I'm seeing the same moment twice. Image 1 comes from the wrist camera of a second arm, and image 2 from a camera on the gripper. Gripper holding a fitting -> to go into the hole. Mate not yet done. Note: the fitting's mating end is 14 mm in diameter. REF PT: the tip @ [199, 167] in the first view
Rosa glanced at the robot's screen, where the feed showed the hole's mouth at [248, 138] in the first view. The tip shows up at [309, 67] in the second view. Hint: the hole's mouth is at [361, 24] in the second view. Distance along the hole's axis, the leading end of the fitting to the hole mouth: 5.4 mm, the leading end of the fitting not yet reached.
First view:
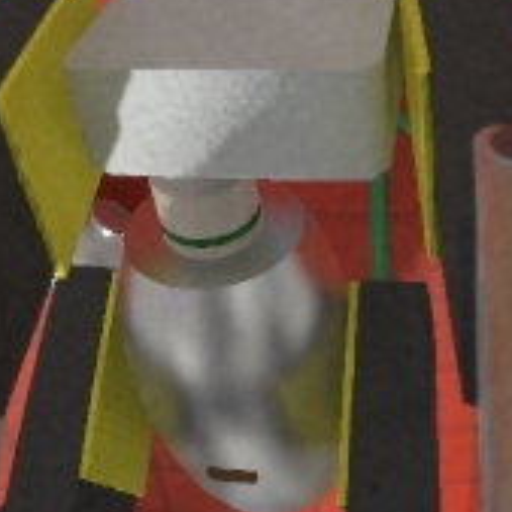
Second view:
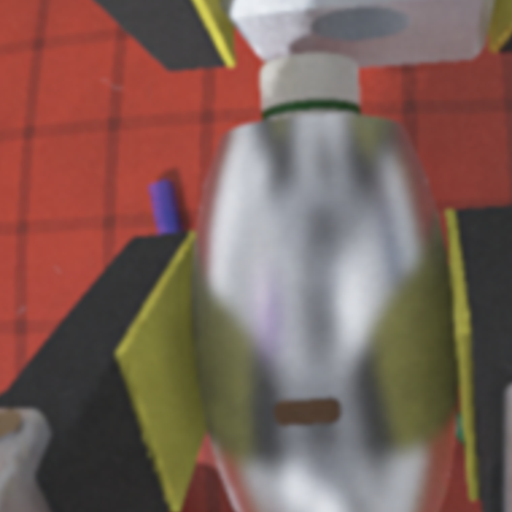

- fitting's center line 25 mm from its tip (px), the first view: [231, 301]
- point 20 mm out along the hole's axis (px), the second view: [368, 162]
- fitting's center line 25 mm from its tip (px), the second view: [318, 242]
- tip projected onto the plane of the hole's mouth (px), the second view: [307, 31]
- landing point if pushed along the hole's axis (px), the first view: [192, 134]
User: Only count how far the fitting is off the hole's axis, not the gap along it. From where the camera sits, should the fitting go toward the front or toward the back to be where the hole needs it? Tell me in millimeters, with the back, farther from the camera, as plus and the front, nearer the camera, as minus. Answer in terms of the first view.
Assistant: -3 mm
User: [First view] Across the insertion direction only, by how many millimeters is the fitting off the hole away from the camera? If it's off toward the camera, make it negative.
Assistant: +3 mm
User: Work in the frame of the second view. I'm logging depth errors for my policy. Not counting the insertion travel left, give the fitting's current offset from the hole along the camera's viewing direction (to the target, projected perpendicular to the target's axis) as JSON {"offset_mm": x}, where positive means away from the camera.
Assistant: {"offset_mm": 2}
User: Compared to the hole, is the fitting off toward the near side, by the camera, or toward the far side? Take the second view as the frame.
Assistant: Toward the far side, 2 mm.
